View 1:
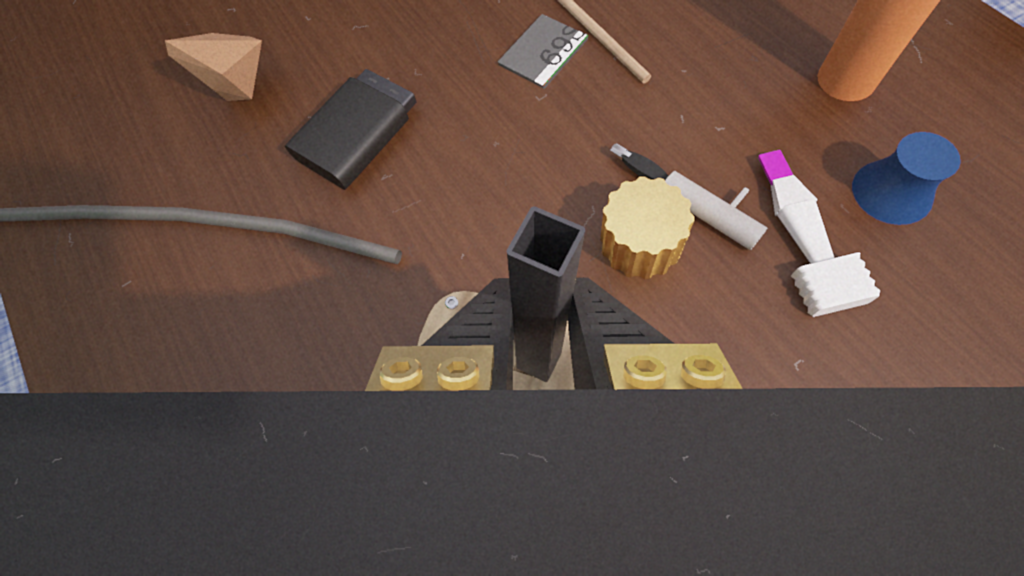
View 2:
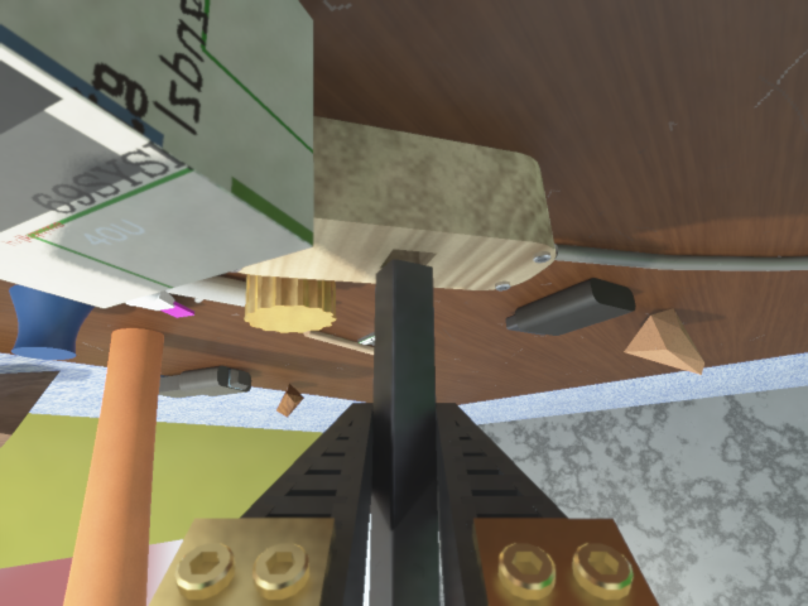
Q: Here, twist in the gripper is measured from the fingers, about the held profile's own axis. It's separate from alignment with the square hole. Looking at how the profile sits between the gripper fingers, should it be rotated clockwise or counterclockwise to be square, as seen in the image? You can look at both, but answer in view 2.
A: Counterclockwise
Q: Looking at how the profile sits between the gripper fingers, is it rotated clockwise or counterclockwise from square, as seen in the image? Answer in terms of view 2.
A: Clockwise
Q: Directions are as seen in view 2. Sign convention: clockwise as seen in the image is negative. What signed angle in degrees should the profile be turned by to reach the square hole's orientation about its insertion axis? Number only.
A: 8
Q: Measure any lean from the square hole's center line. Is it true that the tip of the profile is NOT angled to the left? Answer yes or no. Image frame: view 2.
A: yes
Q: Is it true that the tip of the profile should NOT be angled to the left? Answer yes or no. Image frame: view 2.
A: no
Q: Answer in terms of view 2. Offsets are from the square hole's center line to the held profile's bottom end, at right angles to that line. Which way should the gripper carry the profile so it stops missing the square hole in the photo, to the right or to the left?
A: It should carry it to the right.
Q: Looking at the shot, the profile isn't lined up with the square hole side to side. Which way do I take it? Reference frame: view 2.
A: Right
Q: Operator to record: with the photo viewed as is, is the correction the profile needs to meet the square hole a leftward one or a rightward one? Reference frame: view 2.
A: Rightward
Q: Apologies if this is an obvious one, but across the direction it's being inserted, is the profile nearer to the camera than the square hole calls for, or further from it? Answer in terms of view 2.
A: nearer
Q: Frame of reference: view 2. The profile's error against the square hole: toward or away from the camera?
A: Toward
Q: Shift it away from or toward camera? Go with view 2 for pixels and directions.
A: Away
